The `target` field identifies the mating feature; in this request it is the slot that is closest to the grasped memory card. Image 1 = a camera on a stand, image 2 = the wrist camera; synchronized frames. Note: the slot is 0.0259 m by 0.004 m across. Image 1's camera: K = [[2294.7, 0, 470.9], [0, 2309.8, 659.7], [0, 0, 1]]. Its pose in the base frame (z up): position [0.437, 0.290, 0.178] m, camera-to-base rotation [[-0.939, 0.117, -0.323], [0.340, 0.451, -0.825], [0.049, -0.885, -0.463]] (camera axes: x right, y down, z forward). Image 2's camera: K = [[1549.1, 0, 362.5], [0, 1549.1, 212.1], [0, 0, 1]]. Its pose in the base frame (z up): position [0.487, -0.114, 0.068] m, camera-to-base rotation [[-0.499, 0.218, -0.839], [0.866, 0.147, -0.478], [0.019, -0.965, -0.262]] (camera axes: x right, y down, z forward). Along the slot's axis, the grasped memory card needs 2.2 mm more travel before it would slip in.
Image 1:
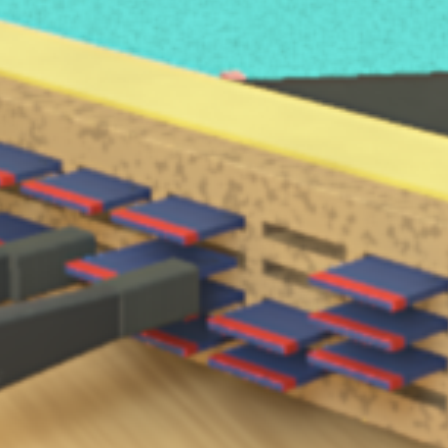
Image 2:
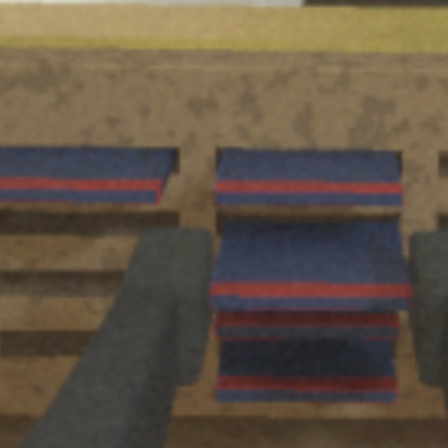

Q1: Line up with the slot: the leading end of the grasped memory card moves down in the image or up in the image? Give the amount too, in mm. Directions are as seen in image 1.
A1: up, 0.1 mm

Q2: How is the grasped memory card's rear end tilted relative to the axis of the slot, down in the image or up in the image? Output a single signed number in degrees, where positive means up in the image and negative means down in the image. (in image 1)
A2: 0
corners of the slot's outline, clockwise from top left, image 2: (215, 210), (401, 212), (400, 239), (216, 237)
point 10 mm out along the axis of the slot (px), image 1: (176, 258)

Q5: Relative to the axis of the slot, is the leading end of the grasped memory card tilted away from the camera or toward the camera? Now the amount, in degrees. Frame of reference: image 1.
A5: 0°
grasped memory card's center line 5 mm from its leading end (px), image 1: (186, 255)

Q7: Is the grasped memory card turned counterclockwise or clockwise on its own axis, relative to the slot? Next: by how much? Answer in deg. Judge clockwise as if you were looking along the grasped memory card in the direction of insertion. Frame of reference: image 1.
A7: 0°
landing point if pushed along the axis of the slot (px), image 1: (207, 249)
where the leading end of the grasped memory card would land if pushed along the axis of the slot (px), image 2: (311, 224)
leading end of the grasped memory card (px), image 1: (201, 251)
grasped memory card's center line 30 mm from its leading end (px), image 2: (311, 297)
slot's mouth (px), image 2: (308, 225)
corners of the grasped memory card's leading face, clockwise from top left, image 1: (165, 235), (238, 258), (238, 267), (165, 243)
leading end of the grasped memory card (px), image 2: (311, 228)
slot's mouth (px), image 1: (206, 249)
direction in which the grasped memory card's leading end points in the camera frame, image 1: [0.62, -0.34, 0.71]
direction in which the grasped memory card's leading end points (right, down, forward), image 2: [-0.03, -0.26, 0.96]

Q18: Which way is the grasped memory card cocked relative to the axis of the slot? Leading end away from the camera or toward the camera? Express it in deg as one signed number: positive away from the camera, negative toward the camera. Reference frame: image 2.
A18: 0

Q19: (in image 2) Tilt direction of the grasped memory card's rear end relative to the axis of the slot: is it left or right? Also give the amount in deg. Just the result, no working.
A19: 0°
